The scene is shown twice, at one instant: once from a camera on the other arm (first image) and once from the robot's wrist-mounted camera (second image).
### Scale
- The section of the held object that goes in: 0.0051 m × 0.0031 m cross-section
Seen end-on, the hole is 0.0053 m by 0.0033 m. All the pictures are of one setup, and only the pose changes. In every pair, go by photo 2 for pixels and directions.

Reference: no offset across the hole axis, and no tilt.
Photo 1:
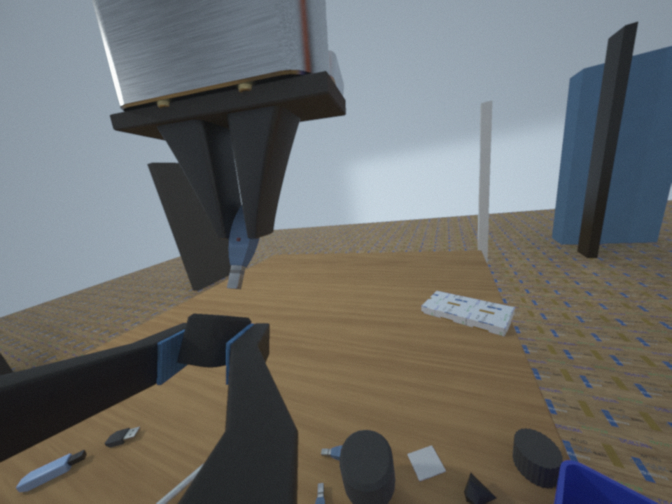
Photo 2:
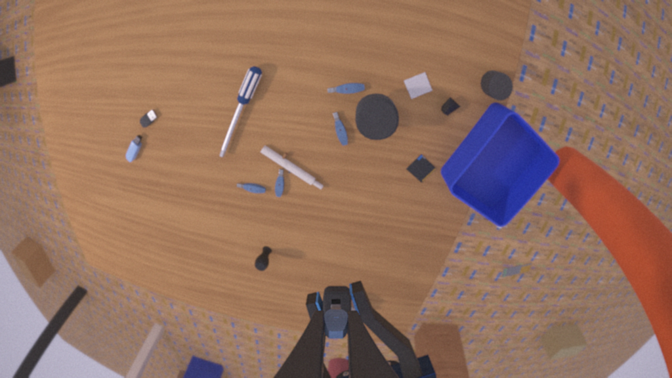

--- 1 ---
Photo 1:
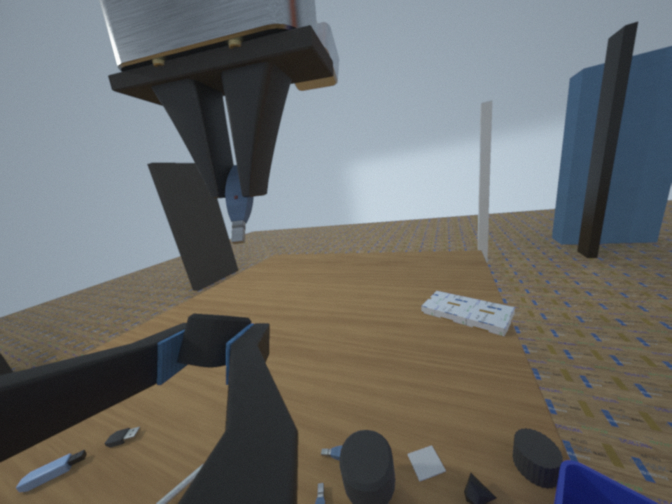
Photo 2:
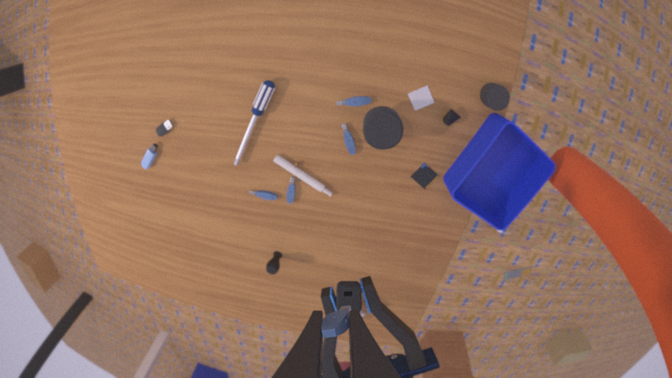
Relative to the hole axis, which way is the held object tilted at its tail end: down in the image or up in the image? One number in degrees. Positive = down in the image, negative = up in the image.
0

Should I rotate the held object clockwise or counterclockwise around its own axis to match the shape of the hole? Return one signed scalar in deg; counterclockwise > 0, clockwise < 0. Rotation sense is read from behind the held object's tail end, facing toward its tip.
-12

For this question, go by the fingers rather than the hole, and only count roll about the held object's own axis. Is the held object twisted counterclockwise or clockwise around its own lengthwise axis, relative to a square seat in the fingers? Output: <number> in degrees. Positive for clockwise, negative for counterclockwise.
-12

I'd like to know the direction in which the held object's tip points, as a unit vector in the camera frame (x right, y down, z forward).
[0.21, 0.13, 0.97]

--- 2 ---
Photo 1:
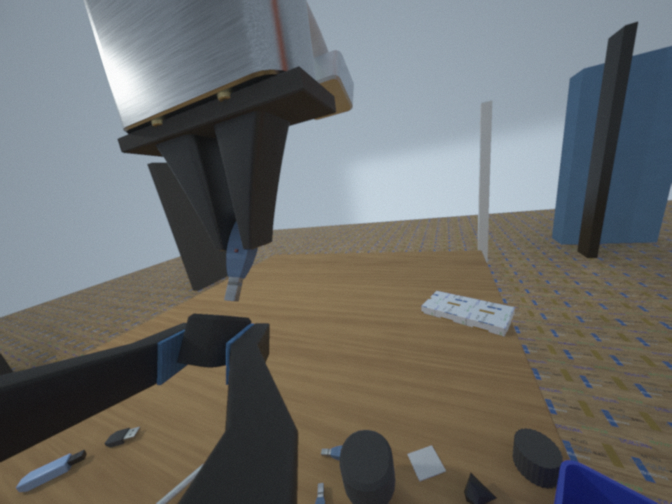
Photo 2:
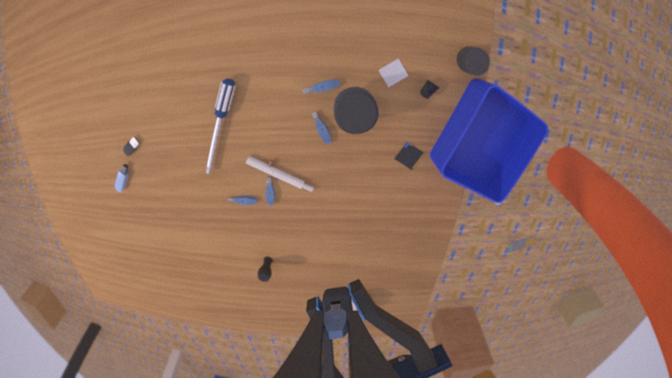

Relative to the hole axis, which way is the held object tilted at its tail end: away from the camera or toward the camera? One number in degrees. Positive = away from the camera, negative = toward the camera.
0

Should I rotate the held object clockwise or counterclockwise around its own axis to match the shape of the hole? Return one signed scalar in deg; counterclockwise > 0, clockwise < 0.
0

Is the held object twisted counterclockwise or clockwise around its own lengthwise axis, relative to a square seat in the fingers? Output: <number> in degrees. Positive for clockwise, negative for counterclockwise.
-8

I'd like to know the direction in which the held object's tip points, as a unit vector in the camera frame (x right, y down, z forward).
[0.00, 0.11, 0.99]

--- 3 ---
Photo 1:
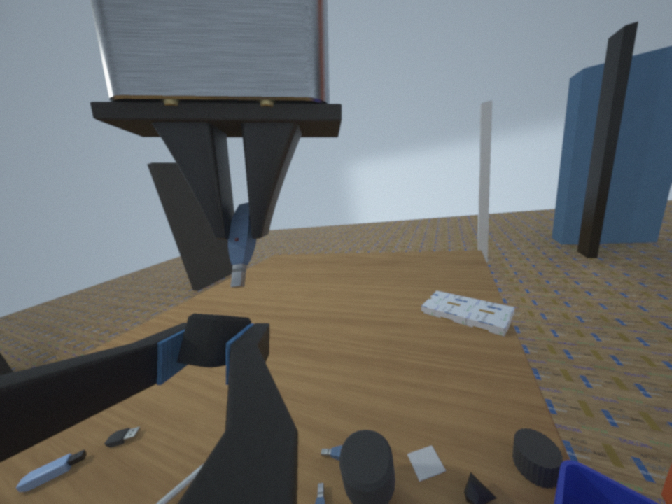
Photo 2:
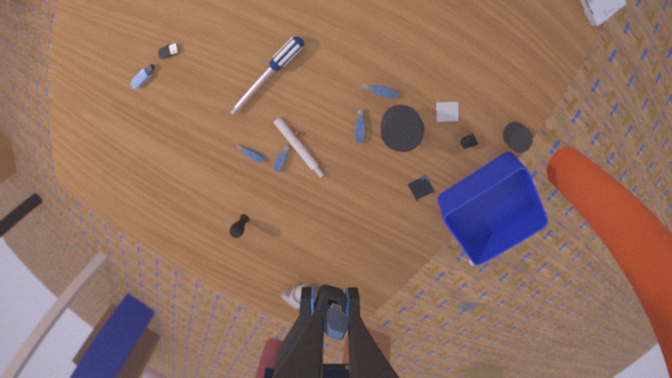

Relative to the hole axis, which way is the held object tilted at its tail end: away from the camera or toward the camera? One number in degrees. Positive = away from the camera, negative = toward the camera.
-6

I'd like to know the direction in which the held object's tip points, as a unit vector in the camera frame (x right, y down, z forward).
[0.00, 0.11, 0.99]

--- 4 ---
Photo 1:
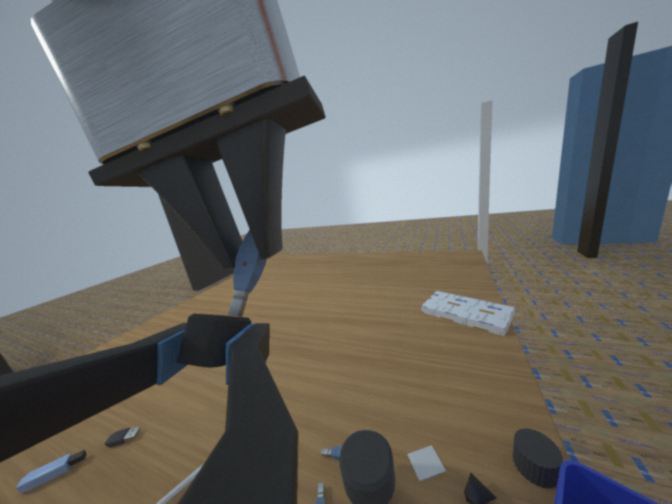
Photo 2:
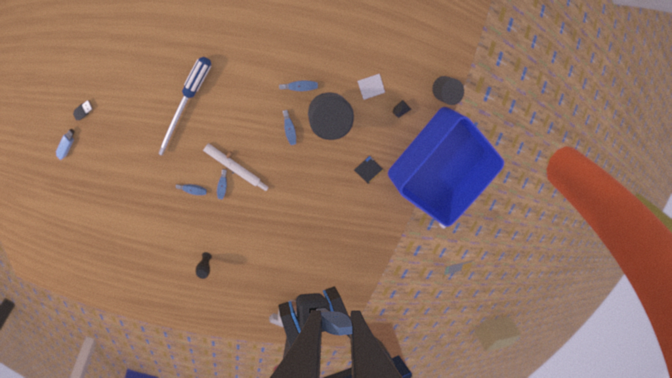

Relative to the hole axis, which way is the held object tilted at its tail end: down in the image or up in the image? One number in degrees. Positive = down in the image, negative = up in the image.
-5

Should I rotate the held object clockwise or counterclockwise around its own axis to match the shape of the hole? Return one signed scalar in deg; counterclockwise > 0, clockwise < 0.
+2

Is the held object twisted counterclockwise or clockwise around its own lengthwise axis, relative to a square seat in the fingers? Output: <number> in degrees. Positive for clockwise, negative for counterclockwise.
-1

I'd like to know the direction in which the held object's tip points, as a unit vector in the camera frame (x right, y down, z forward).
[-0.30, 0.19, 0.93]
